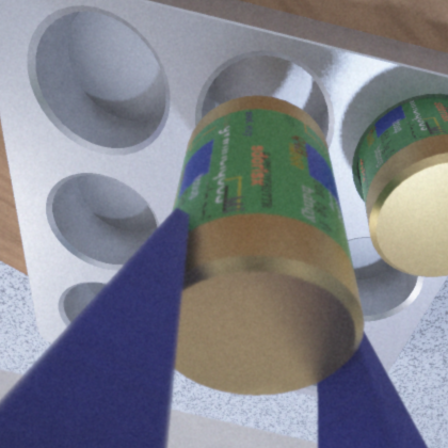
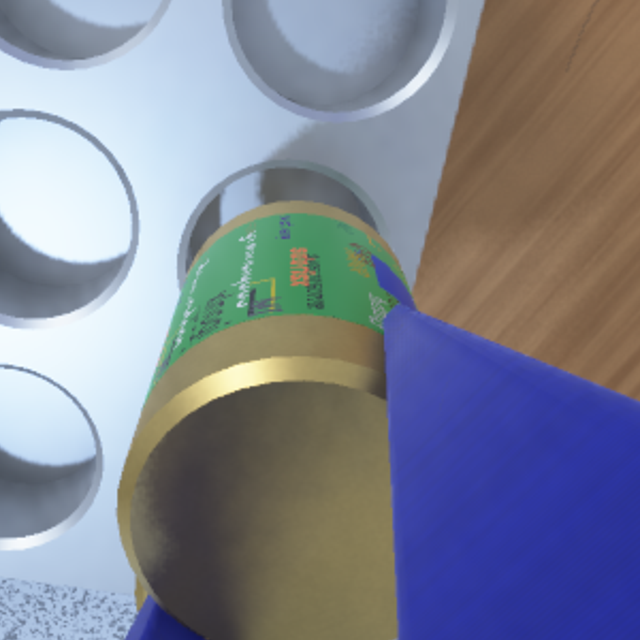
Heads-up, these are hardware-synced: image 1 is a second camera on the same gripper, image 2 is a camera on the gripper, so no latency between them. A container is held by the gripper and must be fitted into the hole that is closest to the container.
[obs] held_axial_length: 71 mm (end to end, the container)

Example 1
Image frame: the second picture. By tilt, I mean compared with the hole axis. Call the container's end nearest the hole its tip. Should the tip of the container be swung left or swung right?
It should be swung left.

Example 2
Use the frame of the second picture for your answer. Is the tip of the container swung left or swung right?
It's swung right.

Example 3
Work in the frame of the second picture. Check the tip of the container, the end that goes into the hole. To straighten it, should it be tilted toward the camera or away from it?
Away from it

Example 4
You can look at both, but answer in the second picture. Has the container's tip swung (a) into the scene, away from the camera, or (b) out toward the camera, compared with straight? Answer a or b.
b

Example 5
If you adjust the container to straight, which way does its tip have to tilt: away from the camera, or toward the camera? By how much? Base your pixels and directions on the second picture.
Away from the camera, 4 degrees
